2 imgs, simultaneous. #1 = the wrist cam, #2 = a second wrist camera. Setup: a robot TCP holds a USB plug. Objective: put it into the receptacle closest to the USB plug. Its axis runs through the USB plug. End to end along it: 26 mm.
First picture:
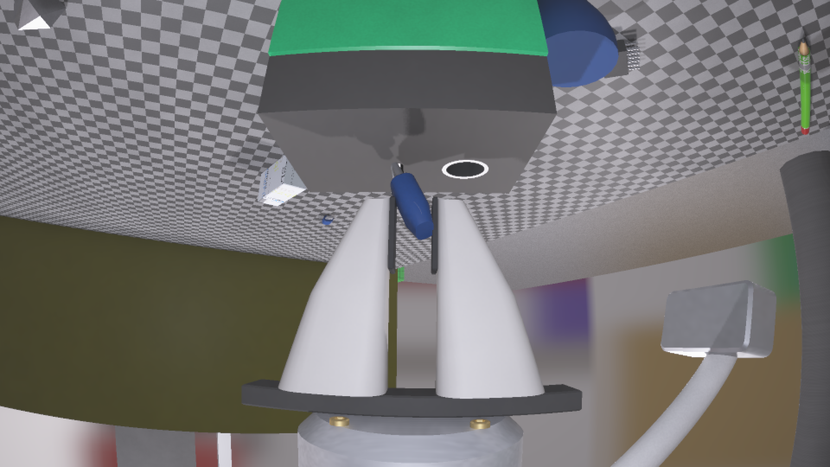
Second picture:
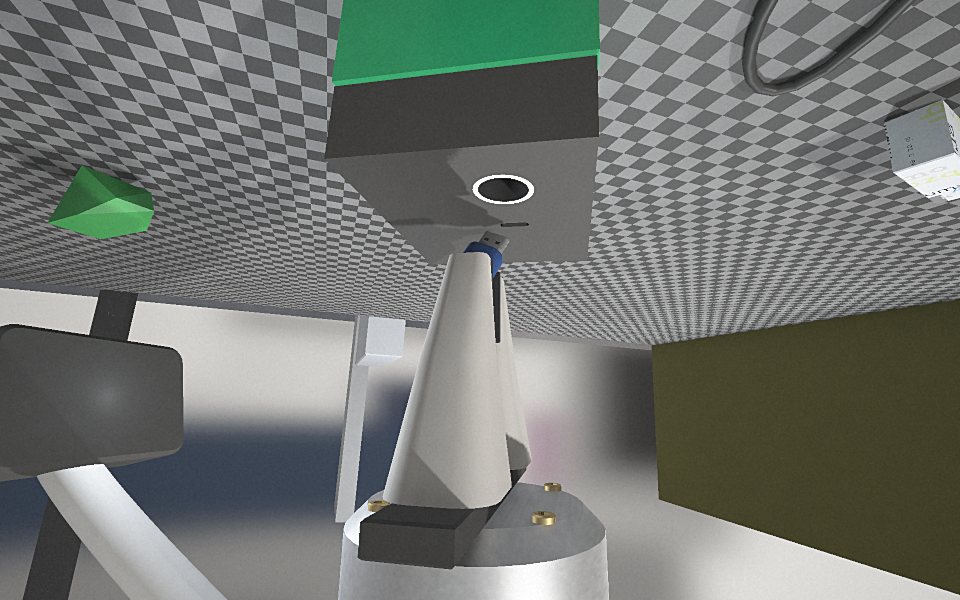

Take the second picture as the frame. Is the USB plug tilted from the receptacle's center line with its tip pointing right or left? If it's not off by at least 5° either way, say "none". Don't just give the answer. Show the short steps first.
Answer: Tip at (497, 236)
10 mm back along its center line: (481, 259)
If it were straight, that would be at (496, 267)
The difference has a component of 14.5 px left
At about 3.38 px/mm, that's 14.5 / 3.38 = 4.3 mm
Its back end leans asin(4.3 / 10) = 25° that way, so its tip points right
Answer: Right

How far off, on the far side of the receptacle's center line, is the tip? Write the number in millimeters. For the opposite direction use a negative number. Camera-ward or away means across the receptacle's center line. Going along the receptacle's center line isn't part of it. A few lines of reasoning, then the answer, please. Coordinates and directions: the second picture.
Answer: The second picture: tip at (497, 236), receptacle at (514, 224)
The first picture: tip at (395, 171), receptacle at (399, 168)
Let g be the gap along the axis, d the offset away from the second picture's camera, and s the offset to the right in the second picture
s ≈ -5.0 mm
In the second picture it looks 3.5 mm out along the axis: 0.92 g + 0.39 d + 0.01 s = 3.5
In the first picture it looks -1.2 mm across the axis (right is positive): -0.99 d - 0.12 s = -1.2
Solving: g = 3.1 mm, d = 1.8 mm
Answer: 1.8

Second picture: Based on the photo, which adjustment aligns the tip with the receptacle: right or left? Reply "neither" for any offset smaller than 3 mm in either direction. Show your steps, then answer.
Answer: Tip at (497, 236), receptacle at (514, 224)
Gap along the axis ≈ 3.1 mm
Pushed straight in, it lands at (497, 226)
Its miss has a component of 16.6 px left
Scale that way ≈ 3.31 px/mm
Offset = 16.6 / 3.31 = 5.0 mm
Answer: Right

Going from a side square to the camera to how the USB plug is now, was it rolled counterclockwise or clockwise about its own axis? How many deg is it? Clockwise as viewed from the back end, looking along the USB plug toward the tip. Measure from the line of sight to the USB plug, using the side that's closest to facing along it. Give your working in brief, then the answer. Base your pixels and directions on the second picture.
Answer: Across its tip, its midline runs from (485, 232) to (509, 240)
Square to the camera, that would run from (486, 228) to (508, 243)
So it's rolled about 27° counterclockwise
Answer: Counterclockwise, 27°

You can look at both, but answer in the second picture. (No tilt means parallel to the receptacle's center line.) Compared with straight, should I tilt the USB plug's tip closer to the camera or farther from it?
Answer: Closer to the camera.

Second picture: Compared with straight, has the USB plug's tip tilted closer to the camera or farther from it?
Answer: Farther from the camera.
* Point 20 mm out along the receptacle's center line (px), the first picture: (398, 227)
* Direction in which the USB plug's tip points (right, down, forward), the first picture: [-0.35, -0.73, 0.58]
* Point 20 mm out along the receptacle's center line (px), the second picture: (512, 289)
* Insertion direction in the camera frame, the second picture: [0.04, -0.97, 0.23]
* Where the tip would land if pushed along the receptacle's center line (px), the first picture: (395, 162)

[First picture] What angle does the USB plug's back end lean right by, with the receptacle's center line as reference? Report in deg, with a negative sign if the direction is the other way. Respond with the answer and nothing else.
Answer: 20
